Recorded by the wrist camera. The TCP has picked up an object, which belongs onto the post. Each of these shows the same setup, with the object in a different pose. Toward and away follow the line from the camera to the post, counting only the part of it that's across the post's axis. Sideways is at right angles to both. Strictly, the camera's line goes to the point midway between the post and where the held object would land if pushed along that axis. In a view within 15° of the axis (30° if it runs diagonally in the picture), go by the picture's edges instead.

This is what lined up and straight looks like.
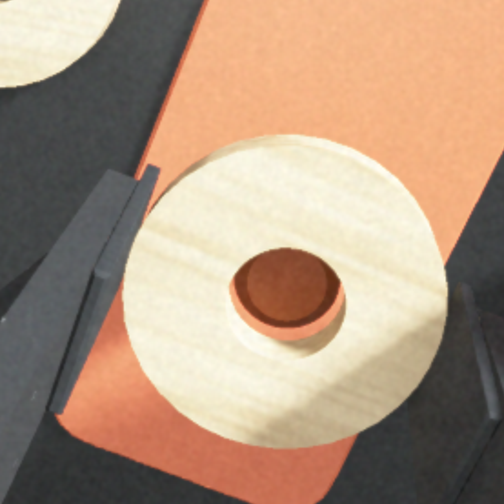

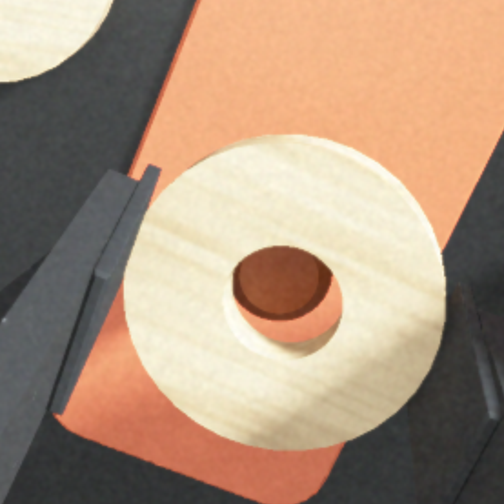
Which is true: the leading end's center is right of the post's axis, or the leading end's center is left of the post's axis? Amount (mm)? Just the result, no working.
right, 1 mm

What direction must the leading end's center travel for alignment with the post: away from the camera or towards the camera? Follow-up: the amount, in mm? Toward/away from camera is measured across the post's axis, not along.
towards, 1 mm

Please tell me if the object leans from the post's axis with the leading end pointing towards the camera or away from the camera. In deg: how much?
away, 2 degrees

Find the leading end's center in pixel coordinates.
[289, 287]

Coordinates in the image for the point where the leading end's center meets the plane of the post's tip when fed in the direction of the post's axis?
[289, 281]

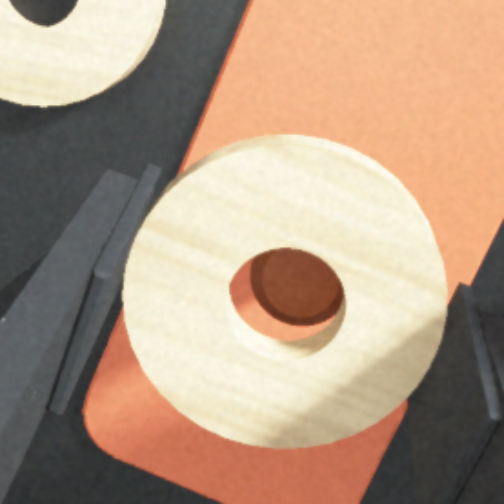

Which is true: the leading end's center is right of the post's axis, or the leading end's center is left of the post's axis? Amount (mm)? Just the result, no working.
left, 2 mm

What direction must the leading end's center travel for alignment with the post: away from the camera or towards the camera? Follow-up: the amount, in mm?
0 mm

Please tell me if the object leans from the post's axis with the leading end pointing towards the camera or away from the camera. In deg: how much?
towards, 4 degrees

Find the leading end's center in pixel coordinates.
[286, 286]

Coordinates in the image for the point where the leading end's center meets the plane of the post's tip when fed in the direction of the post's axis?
[290, 275]

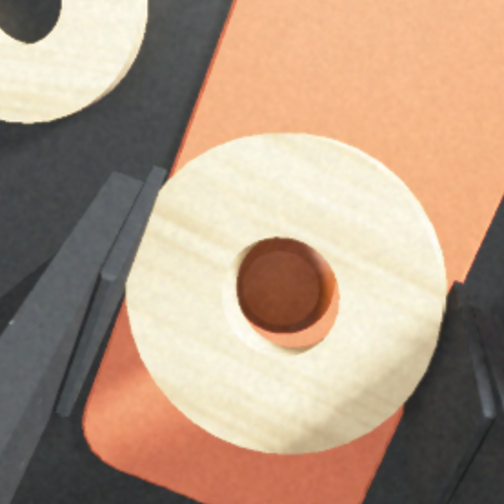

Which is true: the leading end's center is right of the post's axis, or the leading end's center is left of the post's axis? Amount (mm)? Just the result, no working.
right, 1 mm

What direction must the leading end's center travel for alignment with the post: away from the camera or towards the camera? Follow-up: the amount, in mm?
away, 2 mm

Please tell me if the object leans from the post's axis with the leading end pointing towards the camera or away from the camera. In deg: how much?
away, 4 degrees

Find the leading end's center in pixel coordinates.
[291, 289]

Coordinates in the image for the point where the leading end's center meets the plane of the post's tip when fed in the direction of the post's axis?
[296, 278]

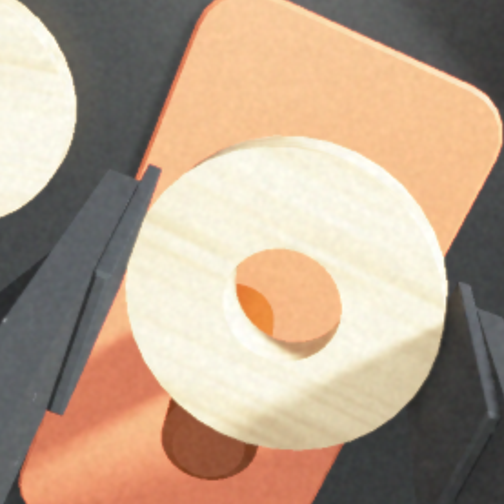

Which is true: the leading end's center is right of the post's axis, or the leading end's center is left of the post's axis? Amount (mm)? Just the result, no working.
right, 8 mm

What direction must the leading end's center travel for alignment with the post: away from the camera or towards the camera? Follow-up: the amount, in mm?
away, 30 mm

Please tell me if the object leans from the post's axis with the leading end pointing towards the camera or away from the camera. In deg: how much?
away, 3 degrees

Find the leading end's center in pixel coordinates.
[291, 288]

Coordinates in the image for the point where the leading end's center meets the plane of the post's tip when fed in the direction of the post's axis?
[292, 275]

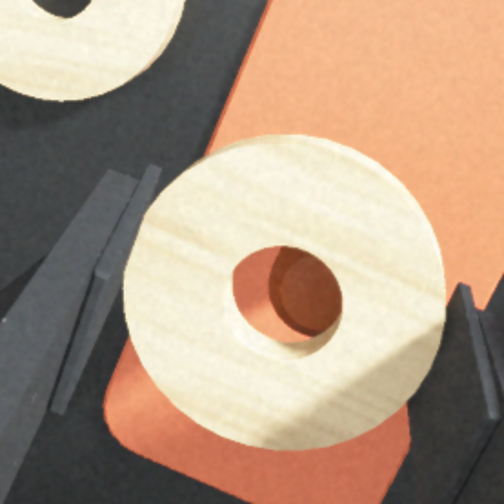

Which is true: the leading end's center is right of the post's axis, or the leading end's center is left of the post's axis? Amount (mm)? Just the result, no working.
left, 4 mm

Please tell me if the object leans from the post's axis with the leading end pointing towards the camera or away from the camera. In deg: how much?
0 degrees

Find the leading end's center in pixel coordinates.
[289, 287]

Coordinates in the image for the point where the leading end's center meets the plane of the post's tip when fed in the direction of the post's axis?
[290, 284]

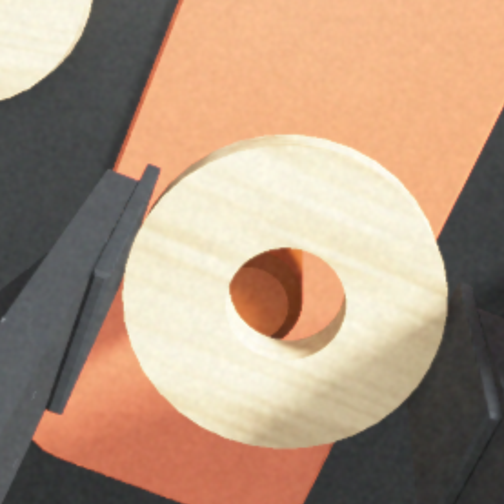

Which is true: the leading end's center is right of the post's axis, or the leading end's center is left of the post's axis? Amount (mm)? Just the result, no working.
right, 5 mm

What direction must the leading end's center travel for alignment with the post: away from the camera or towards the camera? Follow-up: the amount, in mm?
away, 3 mm

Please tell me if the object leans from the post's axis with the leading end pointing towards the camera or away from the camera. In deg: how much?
0 degrees

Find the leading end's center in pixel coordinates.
[286, 286]

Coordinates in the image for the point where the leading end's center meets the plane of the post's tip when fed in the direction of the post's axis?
[286, 286]

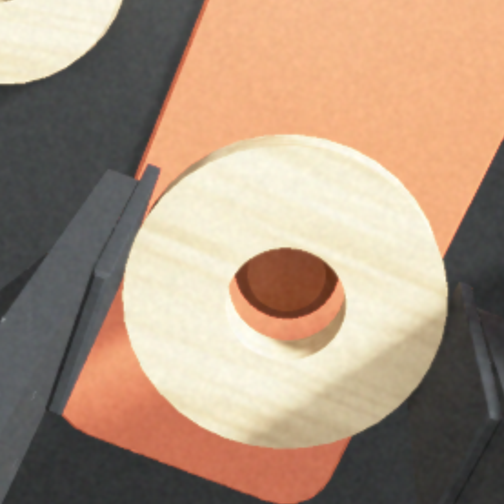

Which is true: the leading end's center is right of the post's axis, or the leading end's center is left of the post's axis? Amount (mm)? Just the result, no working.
0 mm

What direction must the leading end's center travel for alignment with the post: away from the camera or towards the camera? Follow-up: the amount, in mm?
0 mm

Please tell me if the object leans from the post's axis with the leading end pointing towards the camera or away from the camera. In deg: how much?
0 degrees

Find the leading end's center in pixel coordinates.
[286, 286]

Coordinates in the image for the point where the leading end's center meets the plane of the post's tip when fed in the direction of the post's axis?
[287, 275]
